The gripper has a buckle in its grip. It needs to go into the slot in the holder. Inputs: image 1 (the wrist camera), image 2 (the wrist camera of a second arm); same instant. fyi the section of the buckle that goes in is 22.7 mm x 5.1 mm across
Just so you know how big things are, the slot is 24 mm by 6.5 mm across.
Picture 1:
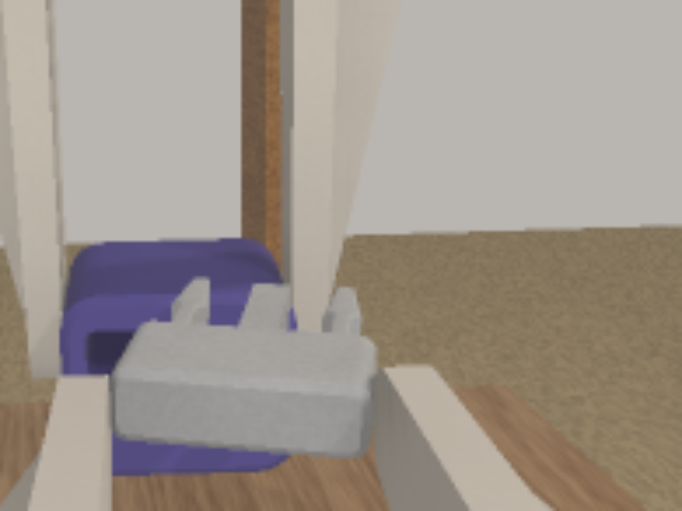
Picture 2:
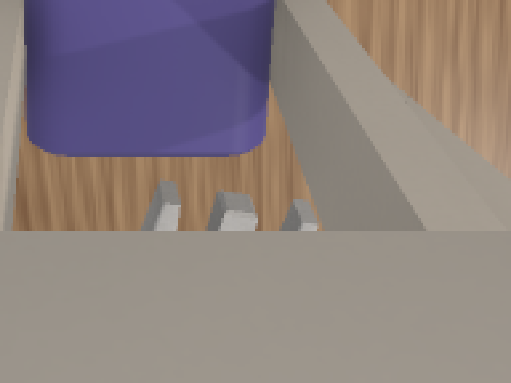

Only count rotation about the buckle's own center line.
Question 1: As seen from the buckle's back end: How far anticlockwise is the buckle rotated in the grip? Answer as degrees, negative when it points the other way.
-2

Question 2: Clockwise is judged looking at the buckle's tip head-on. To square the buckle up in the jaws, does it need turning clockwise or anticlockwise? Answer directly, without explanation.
clockwise
